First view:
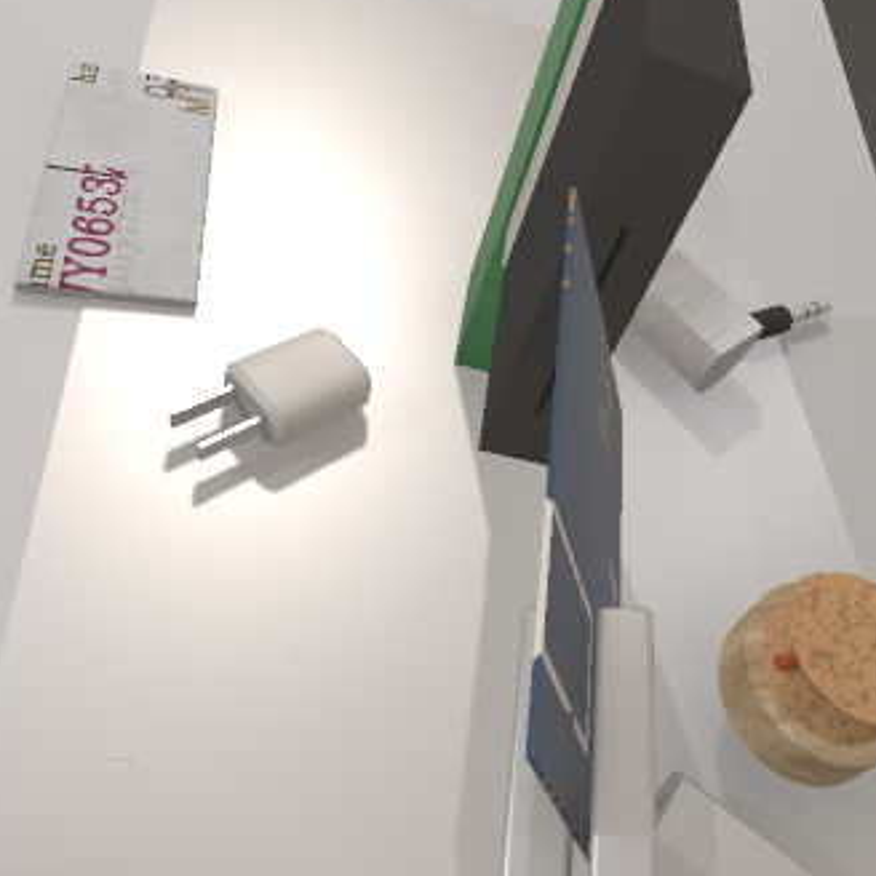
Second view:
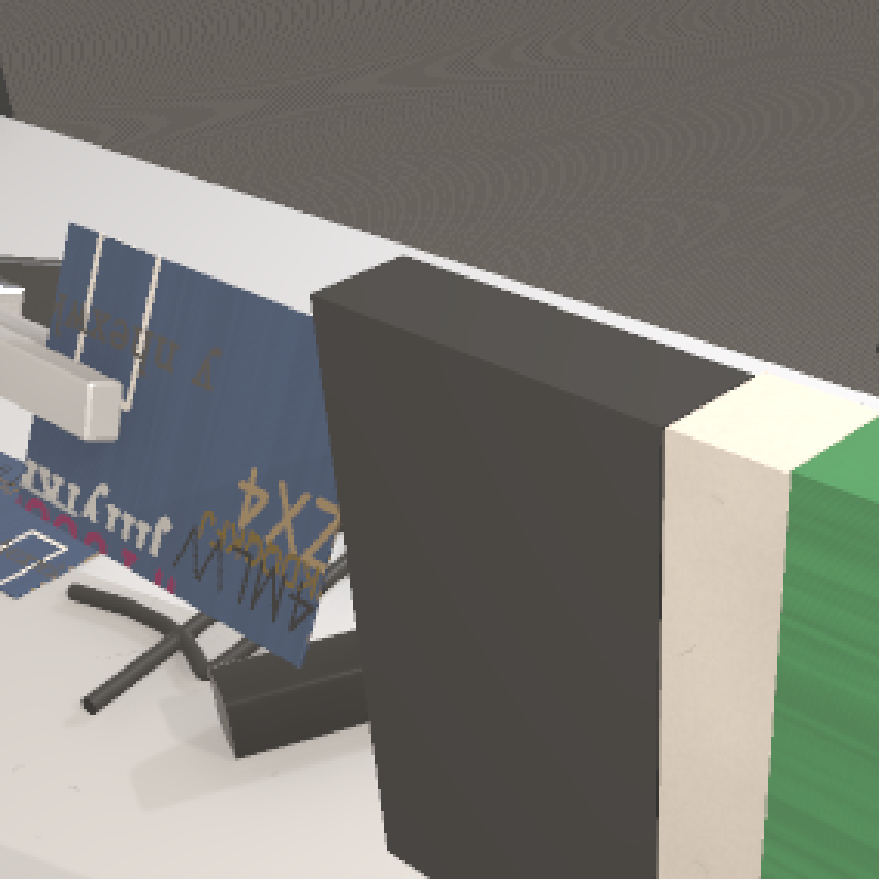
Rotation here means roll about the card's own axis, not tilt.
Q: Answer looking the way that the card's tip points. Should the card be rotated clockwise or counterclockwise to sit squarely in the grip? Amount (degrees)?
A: clockwise, 8 degrees
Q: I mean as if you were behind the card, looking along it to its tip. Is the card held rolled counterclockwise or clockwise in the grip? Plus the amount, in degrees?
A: counterclockwise, 8 degrees
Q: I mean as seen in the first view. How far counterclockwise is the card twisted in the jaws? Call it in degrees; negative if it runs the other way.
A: 8
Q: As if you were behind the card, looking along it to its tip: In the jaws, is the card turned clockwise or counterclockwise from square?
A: counterclockwise
